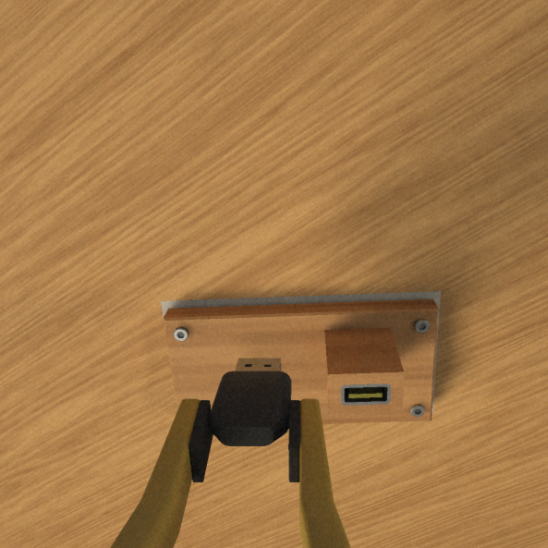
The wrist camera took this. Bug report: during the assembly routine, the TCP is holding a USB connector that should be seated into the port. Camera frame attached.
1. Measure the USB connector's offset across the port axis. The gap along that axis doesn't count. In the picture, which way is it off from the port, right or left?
left
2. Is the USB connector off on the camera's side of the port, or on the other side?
the camera's side
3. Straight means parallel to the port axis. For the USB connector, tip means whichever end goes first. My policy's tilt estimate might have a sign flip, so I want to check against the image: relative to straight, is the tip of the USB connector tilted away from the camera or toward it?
The tip is tilted away from the camera.
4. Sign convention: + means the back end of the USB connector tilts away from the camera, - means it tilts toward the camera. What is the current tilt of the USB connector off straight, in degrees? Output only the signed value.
-6.2
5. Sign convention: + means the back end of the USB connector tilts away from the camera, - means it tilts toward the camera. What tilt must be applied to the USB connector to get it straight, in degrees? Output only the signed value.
+6.2
